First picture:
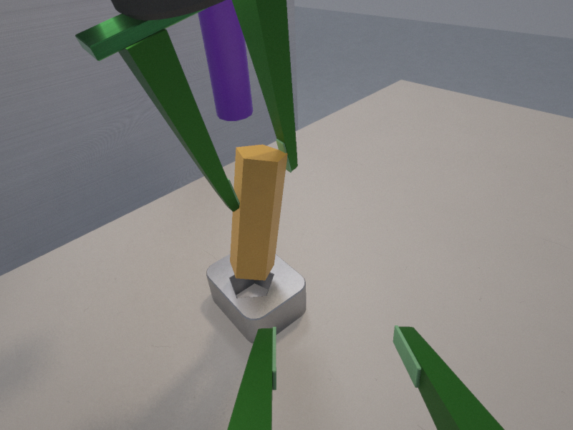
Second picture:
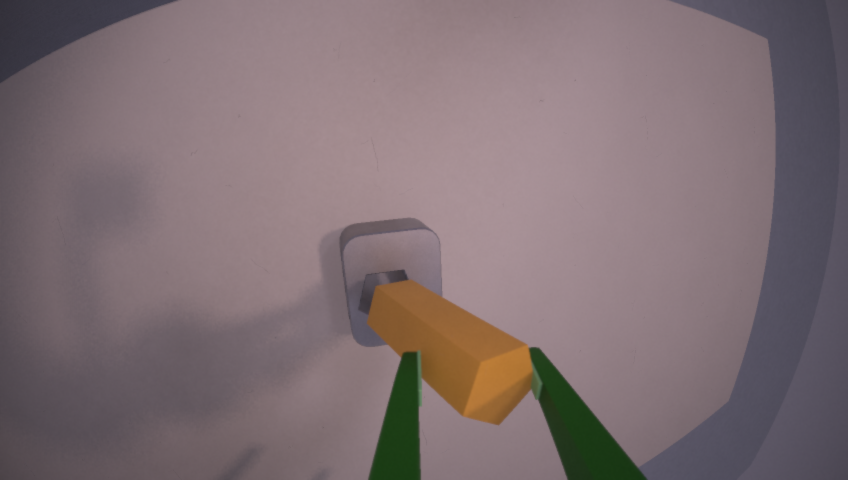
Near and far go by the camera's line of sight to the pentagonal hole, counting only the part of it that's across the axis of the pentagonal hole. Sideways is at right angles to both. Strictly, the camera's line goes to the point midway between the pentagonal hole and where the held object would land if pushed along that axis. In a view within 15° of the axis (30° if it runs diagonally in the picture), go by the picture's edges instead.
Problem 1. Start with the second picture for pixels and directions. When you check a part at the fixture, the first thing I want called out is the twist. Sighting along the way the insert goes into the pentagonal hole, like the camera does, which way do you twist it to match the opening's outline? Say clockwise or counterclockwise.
counterclockwise

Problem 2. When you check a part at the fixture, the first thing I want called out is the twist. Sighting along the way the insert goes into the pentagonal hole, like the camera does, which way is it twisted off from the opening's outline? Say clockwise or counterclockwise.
clockwise

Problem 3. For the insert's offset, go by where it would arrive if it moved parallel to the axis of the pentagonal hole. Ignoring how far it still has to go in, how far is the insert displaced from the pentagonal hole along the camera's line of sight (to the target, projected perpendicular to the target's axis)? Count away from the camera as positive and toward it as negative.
+1.1 mm

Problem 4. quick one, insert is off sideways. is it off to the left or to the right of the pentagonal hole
to the right

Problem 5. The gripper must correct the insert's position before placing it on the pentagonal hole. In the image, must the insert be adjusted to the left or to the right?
To the left

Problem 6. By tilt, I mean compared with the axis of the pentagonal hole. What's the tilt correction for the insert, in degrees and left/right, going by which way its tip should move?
14° right
